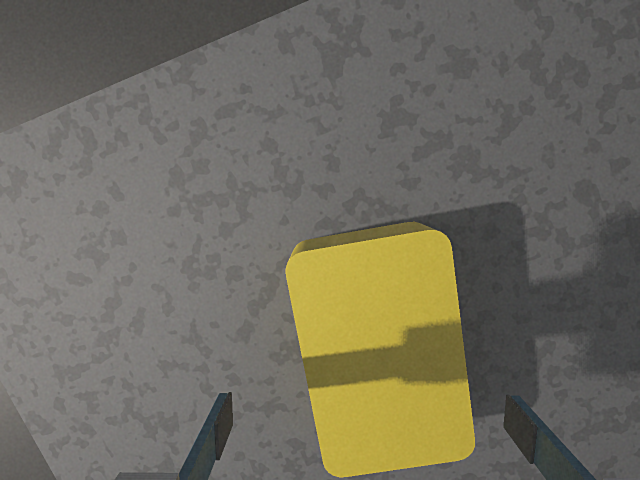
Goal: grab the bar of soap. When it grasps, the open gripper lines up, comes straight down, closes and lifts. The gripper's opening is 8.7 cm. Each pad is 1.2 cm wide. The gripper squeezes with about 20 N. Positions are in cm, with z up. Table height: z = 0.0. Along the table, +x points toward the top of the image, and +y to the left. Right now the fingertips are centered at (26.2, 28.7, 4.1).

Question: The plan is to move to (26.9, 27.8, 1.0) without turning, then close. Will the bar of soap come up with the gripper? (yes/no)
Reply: yes
